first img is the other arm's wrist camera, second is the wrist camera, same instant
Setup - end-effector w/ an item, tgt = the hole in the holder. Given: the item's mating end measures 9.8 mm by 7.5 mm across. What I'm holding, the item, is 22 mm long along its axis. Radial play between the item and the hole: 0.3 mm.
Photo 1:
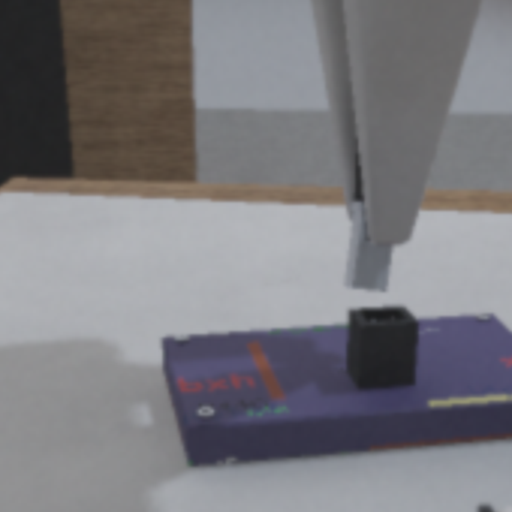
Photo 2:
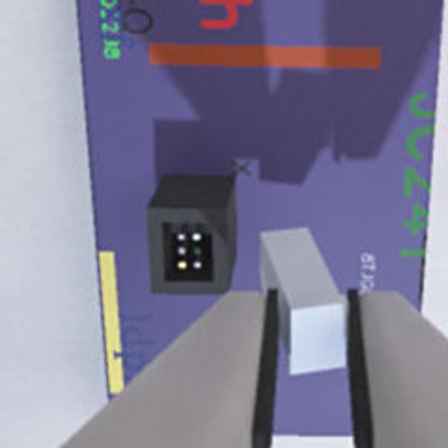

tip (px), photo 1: (365, 289)
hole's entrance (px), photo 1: (383, 315)
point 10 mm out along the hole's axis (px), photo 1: (385, 277)
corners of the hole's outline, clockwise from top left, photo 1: (359, 311), (398, 308), (407, 319), (367, 322)
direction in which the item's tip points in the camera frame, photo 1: [-0.11, 0.98, 0.19]
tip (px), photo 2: (283, 255)
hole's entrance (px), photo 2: (188, 252)
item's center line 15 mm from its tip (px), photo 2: (306, 309)
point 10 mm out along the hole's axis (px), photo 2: (179, 278)
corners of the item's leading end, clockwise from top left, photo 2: (259, 231), (306, 226), (305, 277), (260, 283)
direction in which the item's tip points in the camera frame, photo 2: [-0.25, -0.51, 0.82]
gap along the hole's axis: 1.8 mm
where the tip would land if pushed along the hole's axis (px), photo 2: (283, 250)
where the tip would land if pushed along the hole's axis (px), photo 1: (364, 295)
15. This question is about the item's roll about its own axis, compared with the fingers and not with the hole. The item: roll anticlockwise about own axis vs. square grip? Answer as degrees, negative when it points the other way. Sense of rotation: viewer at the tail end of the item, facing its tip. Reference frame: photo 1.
-1
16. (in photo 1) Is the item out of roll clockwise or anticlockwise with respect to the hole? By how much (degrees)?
anticlockwise, 1°
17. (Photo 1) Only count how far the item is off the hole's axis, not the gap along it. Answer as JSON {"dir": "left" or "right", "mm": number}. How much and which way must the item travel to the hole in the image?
{"dir": "right", "mm": 5.0}
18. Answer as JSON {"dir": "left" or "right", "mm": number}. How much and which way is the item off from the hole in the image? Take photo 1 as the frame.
{"dir": "left", "mm": 5.0}
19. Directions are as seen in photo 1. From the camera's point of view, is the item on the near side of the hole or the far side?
The far side.
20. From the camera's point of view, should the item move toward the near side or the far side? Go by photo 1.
Toward the near side.
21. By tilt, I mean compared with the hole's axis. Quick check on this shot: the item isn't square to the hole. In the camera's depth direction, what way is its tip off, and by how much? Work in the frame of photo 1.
Toward the camera, 17°
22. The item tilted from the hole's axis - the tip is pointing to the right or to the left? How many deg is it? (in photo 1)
left, 5°
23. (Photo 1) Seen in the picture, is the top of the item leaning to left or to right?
right
